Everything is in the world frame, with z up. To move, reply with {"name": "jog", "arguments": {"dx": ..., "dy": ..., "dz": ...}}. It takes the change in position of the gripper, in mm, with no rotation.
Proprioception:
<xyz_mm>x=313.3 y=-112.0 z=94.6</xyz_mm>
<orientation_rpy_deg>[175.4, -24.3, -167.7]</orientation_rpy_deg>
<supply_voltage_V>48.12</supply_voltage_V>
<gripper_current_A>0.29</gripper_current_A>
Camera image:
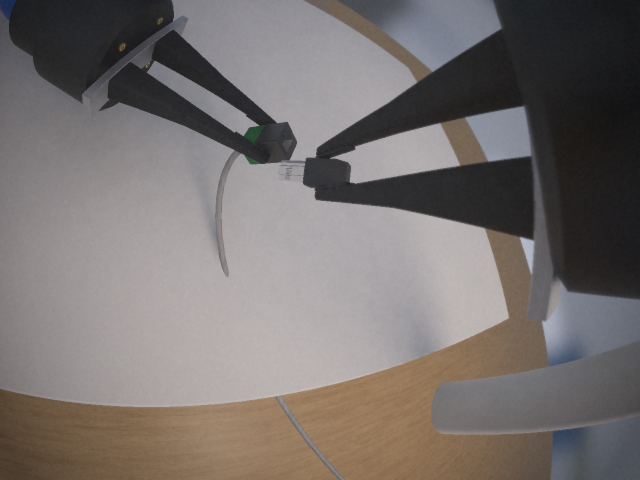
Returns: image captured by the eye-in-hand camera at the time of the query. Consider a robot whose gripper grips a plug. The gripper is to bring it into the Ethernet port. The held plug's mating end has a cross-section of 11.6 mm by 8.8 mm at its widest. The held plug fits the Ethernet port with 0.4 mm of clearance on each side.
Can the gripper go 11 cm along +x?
{"name": "jog", "arguments": {"dx": 110.0, "dy": 0.0, "dz": 0.0}}
